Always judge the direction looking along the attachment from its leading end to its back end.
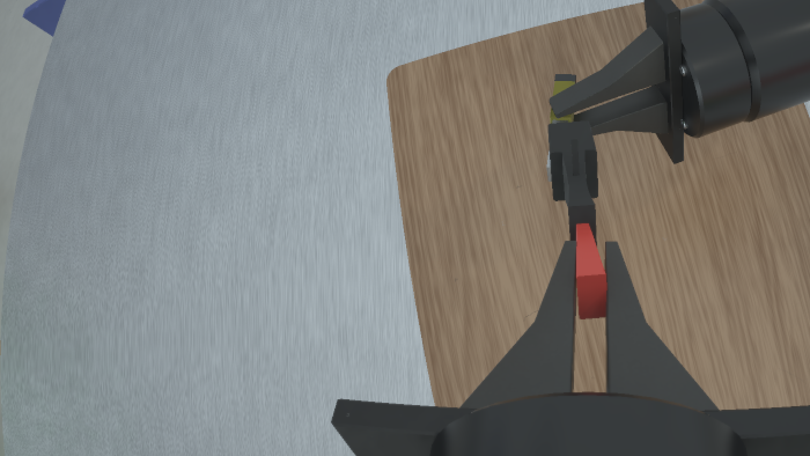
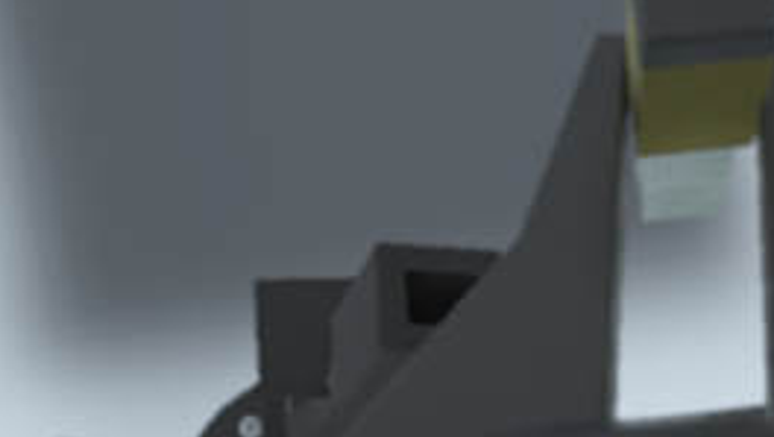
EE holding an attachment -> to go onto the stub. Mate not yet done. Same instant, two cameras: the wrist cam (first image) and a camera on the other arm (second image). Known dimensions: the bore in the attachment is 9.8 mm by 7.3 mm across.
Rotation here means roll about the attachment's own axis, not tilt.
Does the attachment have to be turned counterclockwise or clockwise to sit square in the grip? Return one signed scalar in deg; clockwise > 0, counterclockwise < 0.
-2
